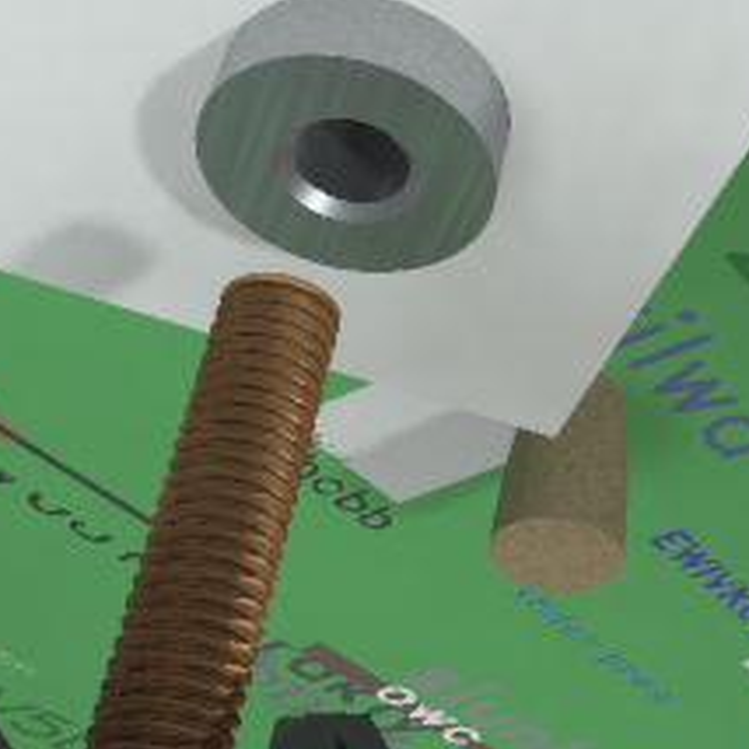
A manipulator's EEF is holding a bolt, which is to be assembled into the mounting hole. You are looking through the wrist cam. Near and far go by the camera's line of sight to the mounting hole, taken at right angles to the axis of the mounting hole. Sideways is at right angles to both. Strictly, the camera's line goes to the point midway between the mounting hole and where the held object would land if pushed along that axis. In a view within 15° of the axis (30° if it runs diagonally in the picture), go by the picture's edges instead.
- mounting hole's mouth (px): (348, 171)
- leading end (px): (282, 304)
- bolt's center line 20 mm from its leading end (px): (222, 520)
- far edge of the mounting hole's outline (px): (335, 209)
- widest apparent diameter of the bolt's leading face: 120 px
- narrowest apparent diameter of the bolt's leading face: 62 px
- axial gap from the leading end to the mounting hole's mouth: 16.3 mm
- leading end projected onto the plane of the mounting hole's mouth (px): (325, 170)
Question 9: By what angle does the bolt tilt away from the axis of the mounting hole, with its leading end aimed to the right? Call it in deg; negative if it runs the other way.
-2
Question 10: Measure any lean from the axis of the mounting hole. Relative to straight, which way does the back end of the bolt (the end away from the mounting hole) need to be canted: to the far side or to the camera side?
Camera side
